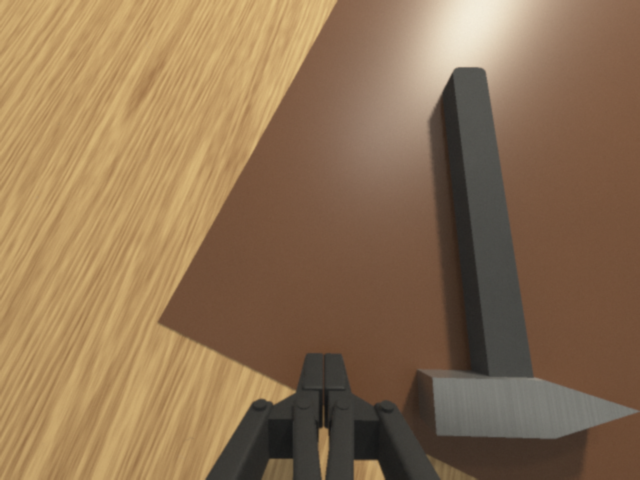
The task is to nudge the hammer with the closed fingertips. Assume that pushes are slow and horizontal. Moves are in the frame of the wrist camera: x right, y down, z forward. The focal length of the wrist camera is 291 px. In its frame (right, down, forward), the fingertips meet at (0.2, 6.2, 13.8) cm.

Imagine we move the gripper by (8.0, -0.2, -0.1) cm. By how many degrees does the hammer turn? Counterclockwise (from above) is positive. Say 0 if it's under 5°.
0
